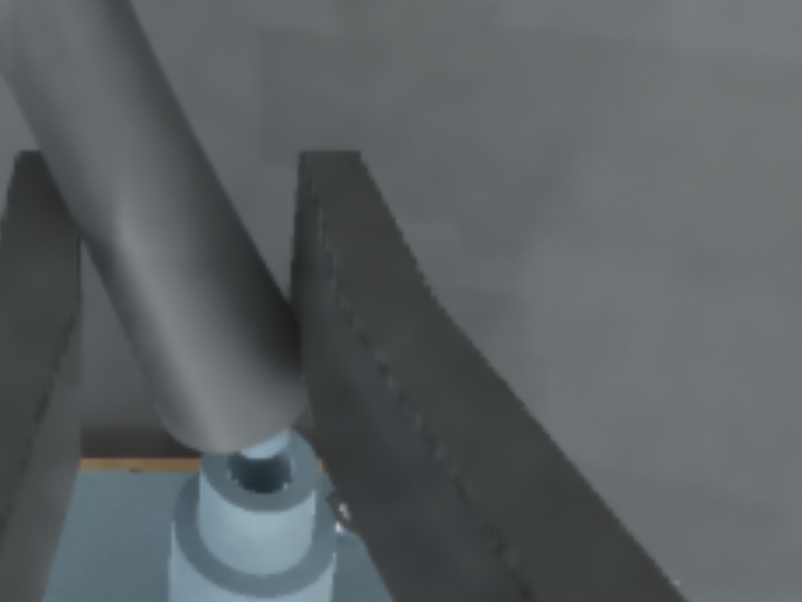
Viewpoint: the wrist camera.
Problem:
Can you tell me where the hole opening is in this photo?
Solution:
[259, 464]

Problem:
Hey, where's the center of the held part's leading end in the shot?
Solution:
[262, 434]

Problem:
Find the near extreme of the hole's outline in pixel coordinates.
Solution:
[257, 490]

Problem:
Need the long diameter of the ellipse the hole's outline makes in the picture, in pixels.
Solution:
66 px

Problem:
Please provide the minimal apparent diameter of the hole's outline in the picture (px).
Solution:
52 px

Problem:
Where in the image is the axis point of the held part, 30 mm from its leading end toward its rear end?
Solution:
[117, 142]

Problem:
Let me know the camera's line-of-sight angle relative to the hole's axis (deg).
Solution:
40 degrees

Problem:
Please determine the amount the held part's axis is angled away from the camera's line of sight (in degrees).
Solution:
42 degrees

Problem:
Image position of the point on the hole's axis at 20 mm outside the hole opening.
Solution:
[276, 272]

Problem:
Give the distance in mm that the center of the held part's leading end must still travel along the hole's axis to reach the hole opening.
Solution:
6.5 mm

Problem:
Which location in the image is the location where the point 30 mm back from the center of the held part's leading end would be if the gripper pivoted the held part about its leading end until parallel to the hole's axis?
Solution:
[291, 114]

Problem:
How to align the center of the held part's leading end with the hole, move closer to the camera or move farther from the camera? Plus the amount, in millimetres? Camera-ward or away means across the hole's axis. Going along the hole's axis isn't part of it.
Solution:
farther, 2.9 mm

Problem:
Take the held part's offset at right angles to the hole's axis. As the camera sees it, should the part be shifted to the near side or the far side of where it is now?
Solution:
the far side

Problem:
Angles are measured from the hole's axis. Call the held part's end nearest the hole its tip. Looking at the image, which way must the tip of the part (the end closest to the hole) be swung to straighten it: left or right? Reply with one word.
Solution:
left

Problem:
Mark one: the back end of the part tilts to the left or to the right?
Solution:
left
